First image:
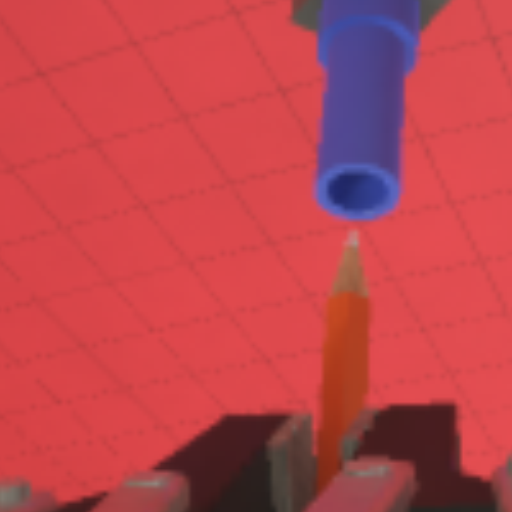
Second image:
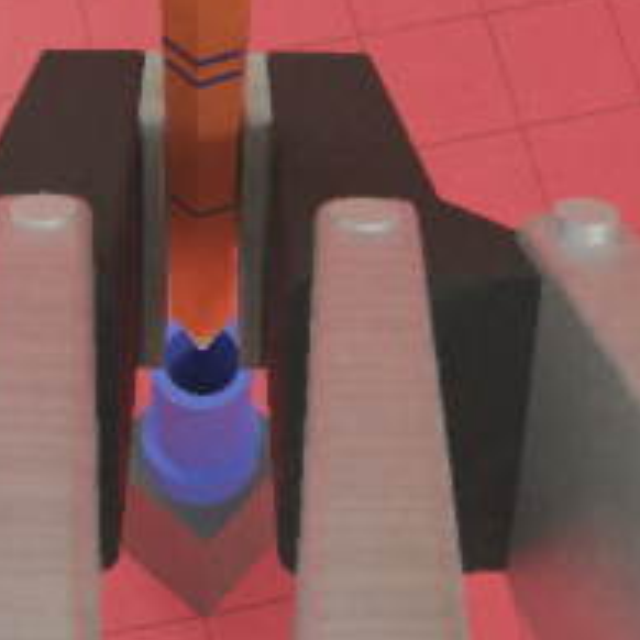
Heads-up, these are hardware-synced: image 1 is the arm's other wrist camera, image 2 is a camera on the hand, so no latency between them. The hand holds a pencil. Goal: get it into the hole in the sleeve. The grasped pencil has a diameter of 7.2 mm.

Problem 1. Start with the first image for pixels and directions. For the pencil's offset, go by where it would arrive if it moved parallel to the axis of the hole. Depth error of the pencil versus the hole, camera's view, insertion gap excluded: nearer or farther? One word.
nearer

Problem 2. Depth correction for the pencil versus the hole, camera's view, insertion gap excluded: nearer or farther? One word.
farther

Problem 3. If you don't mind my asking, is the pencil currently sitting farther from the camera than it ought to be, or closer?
closer
